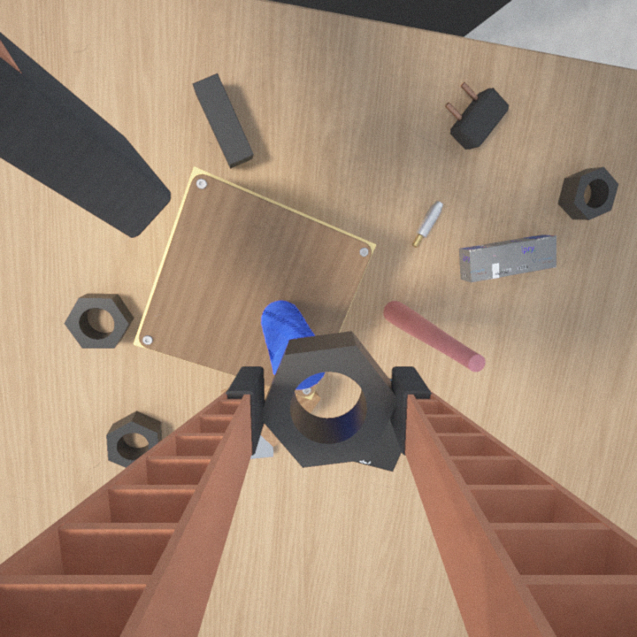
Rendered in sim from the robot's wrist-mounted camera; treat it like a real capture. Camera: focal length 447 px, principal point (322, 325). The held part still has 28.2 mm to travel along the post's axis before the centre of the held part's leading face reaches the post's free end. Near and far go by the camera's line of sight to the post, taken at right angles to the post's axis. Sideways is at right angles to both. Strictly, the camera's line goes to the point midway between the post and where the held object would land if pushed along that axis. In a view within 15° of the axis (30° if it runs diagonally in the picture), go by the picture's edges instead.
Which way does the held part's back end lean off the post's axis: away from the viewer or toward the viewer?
toward
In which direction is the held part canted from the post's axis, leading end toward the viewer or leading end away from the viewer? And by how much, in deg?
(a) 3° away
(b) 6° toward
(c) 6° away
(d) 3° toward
c
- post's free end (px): (300, 364)
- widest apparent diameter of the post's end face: 52 px
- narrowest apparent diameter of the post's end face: 48 px
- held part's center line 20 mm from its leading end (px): (328, 408)
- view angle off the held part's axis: 20°
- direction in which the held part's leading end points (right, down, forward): [0.00, -0.21, 0.98]
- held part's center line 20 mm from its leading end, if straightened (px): (340, 409)
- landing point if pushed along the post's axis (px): (314, 361)
